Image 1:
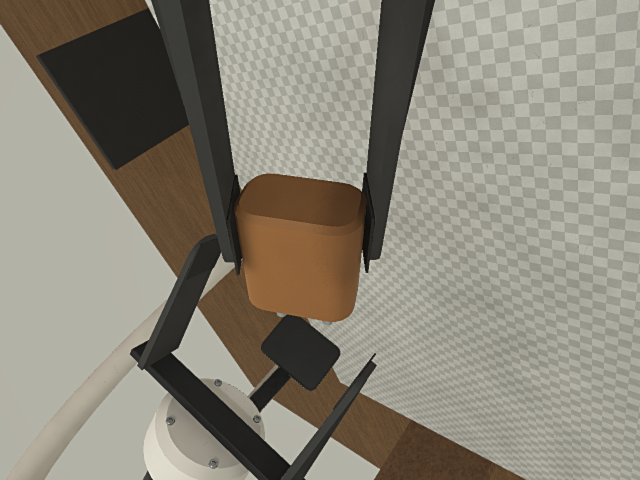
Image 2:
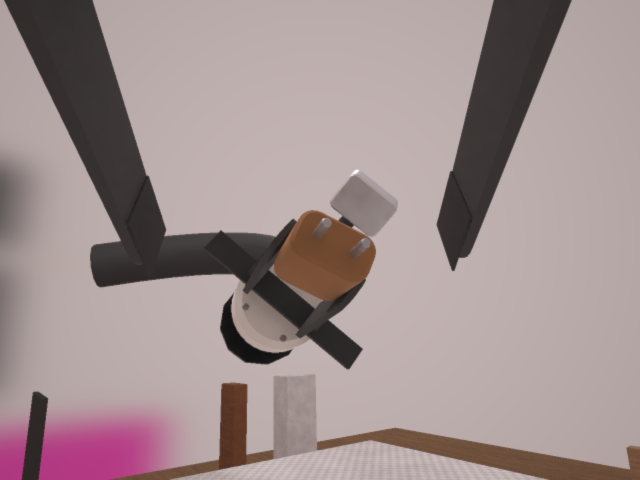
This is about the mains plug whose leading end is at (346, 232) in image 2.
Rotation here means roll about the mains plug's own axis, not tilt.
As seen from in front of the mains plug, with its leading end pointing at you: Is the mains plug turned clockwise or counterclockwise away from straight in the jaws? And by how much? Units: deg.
Counterclockwise, 14°
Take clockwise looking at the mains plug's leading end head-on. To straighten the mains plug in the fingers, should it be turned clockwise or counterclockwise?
Clockwise
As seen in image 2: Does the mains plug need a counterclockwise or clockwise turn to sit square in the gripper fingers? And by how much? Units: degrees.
Clockwise, 14°
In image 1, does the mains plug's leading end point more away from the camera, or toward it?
Away
